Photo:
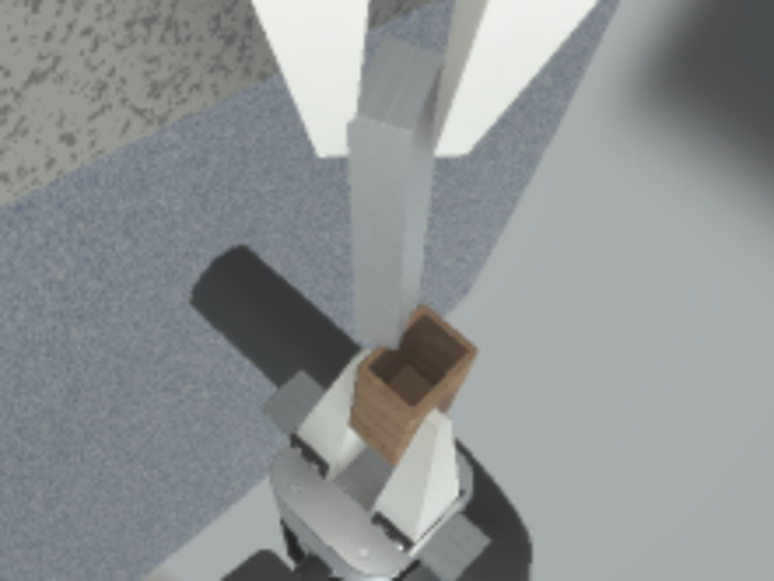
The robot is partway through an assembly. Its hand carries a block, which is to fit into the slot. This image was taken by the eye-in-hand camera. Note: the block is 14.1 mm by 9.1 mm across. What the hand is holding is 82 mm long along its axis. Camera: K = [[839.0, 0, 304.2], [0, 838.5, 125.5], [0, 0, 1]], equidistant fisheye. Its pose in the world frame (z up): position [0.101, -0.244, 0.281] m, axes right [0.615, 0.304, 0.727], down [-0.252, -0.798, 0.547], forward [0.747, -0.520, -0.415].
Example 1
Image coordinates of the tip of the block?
(387, 315)
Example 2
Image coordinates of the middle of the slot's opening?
(418, 359)
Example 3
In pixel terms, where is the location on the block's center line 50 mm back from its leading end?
(392, 201)
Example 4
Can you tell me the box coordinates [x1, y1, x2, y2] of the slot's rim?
[366, 311, 469, 409]
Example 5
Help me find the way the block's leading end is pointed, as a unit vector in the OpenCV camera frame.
[0.07, 0.58, 0.81]
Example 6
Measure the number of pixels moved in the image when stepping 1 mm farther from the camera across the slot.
4.2
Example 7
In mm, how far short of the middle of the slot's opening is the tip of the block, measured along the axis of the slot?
8 mm
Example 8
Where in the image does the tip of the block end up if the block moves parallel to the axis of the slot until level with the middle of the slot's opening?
(385, 328)
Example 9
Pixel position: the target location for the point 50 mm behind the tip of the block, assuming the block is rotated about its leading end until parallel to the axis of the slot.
(410, 201)
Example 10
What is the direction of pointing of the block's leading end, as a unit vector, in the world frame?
[0.51, -0.86, 0.03]
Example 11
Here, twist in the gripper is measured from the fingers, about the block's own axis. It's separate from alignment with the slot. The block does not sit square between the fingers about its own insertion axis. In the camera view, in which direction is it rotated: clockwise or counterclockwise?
Clockwise
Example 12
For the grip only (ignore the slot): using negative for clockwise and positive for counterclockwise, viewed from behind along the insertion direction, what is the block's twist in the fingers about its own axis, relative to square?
-24°
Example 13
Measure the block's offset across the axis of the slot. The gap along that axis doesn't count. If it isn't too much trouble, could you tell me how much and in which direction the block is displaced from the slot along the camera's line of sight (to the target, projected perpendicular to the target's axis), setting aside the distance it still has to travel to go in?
5 mm away from the camera
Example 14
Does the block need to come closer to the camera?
Yes.
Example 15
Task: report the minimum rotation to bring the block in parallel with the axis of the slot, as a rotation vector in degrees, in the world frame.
[2, 1, -2]
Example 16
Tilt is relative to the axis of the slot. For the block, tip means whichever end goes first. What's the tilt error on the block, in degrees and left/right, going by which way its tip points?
3° right
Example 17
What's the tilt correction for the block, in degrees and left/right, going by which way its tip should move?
3° left
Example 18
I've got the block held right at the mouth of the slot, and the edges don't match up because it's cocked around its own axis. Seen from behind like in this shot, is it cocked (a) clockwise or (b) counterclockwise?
b
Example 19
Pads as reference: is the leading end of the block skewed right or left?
Right
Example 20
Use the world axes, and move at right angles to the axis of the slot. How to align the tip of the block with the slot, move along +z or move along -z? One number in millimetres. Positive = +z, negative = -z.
10
